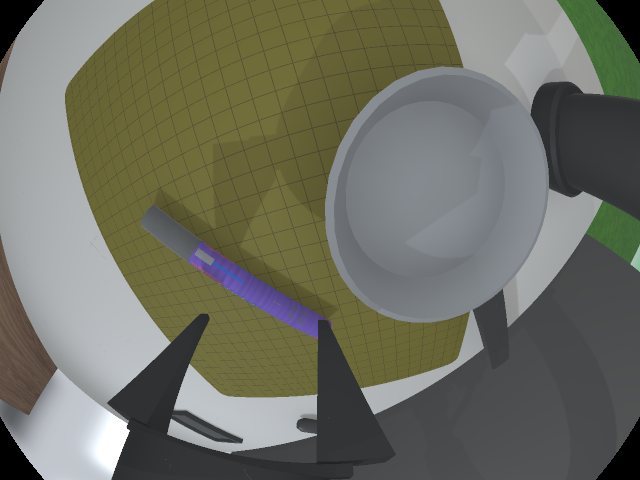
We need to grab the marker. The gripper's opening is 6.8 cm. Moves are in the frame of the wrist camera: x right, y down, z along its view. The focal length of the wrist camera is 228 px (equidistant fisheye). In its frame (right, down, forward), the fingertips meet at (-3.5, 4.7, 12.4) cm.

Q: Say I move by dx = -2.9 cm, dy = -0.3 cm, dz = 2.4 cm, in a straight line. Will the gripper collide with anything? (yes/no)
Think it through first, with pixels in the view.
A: Path of the gripper's tip: (260, 320) to (229, 303)
Height above the table: 2.5 cm to 0.3 cm
After 1.9 cm, a finger hits the marker at (294, 315).
Answer: yes

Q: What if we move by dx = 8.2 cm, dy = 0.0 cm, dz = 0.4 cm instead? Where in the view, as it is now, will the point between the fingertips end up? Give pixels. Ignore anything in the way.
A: (397, 317)
